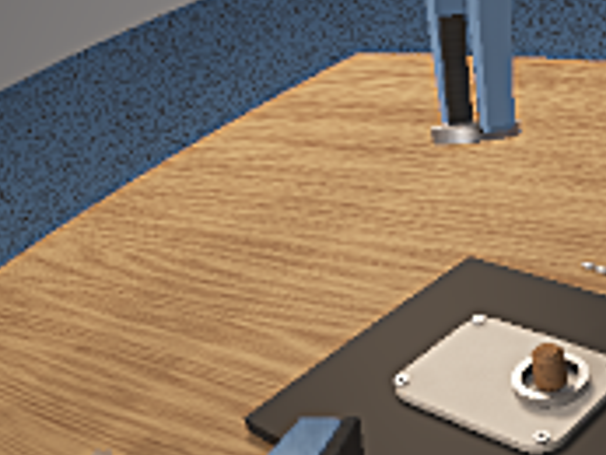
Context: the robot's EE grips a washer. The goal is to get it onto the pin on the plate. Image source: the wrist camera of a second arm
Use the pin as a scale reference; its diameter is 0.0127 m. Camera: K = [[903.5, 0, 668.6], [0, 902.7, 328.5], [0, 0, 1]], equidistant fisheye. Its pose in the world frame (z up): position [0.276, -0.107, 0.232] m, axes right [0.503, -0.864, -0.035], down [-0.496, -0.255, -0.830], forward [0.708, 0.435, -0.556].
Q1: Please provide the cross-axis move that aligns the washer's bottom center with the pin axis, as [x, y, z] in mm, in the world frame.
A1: [6.4, -13.3, 0.0]
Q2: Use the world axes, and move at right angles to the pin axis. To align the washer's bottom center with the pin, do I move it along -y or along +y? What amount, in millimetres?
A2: 13 mm -y
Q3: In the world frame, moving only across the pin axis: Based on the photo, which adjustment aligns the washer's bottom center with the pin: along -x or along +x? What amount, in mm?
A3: 6 mm +x
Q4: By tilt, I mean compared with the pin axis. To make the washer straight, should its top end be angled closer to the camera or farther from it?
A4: It should be angled closer to the camera.
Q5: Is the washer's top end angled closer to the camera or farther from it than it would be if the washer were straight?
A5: It's angled farther from the camera.
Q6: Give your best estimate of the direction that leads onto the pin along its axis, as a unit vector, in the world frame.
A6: [0.00, 0.00, -1.00]
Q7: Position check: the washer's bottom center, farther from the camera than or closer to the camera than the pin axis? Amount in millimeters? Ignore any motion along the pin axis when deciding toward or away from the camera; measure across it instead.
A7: Can't tell exactly from this view: probably between 0 mm and 10 mm farther. A closer look or another angle would help.
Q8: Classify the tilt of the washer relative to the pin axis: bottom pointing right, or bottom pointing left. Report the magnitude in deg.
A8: 2° left
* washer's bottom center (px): (476, 138)
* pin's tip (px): (546, 349)
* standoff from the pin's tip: 84 mm
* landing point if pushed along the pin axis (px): (508, 348)
